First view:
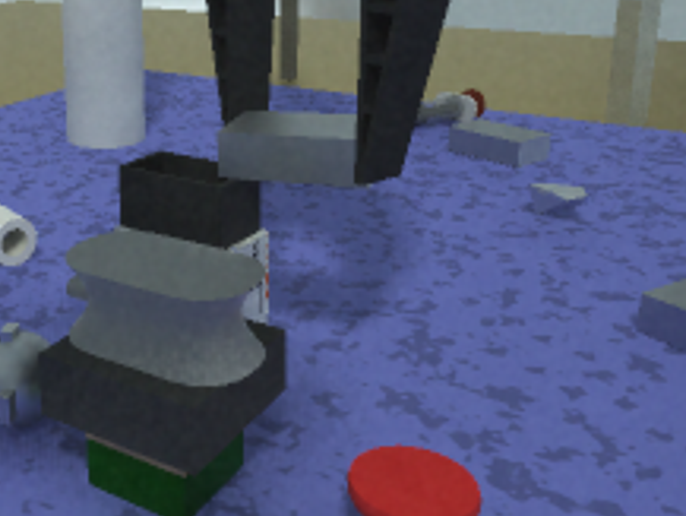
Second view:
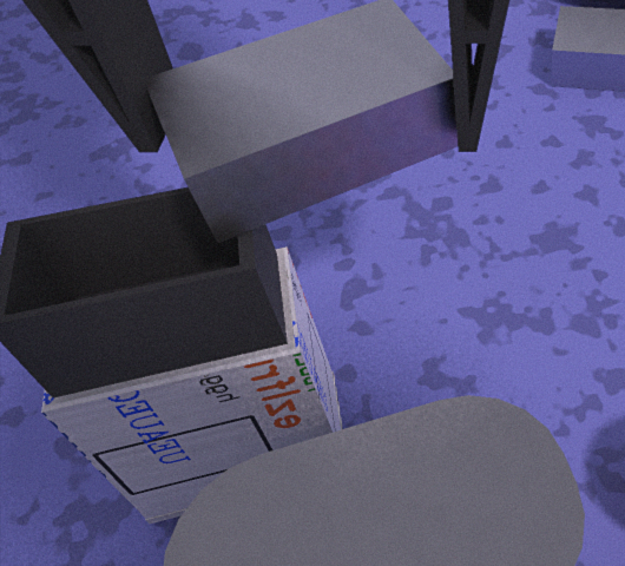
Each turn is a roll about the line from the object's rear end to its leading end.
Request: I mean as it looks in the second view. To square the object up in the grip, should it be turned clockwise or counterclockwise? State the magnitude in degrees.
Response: 29° clockwise
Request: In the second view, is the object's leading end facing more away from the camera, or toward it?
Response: away
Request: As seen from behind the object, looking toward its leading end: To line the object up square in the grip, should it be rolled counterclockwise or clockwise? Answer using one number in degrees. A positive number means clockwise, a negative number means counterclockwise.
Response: 29
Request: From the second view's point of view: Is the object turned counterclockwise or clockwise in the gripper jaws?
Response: counterclockwise
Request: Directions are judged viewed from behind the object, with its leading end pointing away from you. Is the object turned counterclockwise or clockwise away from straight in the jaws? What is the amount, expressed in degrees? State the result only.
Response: 29° counterclockwise
